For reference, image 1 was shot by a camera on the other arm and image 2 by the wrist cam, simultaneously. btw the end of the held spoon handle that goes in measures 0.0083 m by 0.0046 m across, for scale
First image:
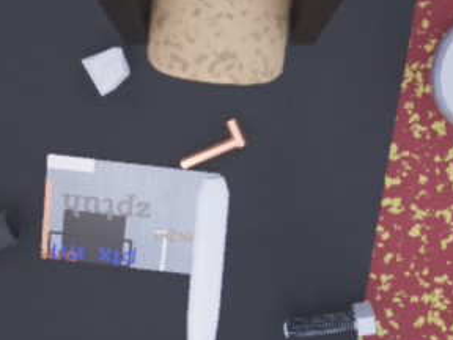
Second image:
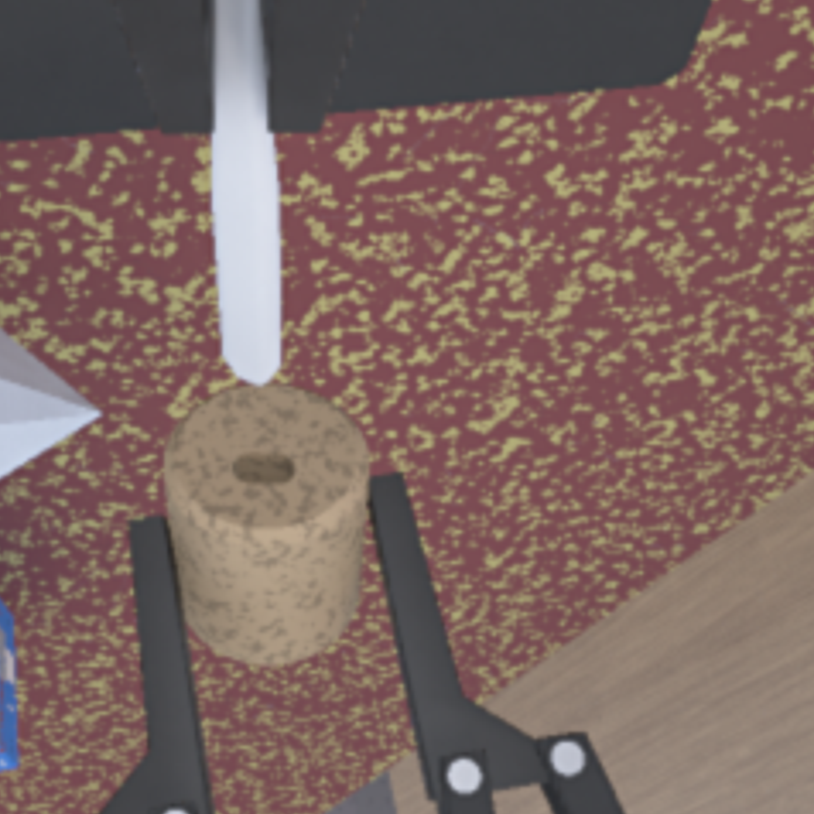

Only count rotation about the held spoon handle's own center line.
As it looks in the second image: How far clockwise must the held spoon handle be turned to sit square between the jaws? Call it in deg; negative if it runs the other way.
-27
